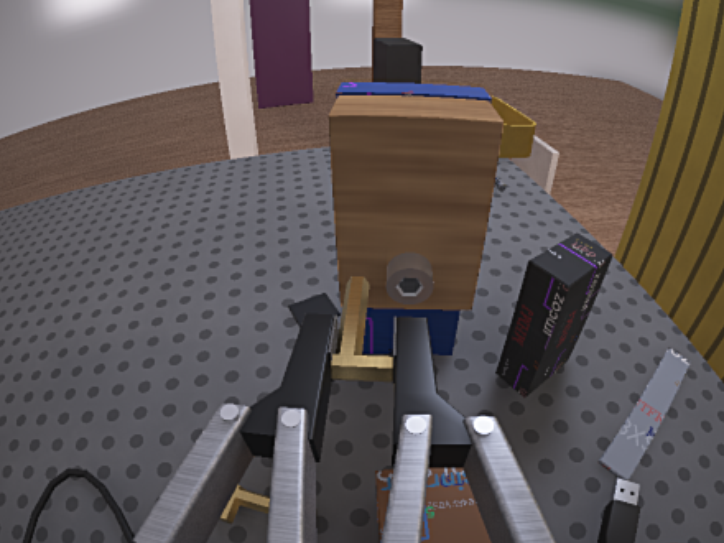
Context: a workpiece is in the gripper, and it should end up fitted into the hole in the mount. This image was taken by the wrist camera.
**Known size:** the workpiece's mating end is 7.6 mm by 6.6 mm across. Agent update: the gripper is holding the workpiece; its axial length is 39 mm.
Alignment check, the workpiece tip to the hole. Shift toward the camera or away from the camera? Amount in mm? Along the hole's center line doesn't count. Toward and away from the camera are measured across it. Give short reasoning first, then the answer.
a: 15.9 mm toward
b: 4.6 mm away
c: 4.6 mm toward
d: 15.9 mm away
Leading end at (358, 283), hole at (409, 287)
Gap along the axis ≈ 4.4 mm
Pushed straight in, it lands at (359, 274)
Its miss has a component of 10.2 px toward the camera
Scale that way ≈ 2.24 px/mm
Offset = 10.2 / 2.24 = 4.6 mm
So: b
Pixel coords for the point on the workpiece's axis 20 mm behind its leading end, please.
(352, 326)
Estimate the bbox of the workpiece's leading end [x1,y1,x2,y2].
[349, 276, 367, 289]
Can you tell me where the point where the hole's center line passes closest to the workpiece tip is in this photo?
(410, 295)
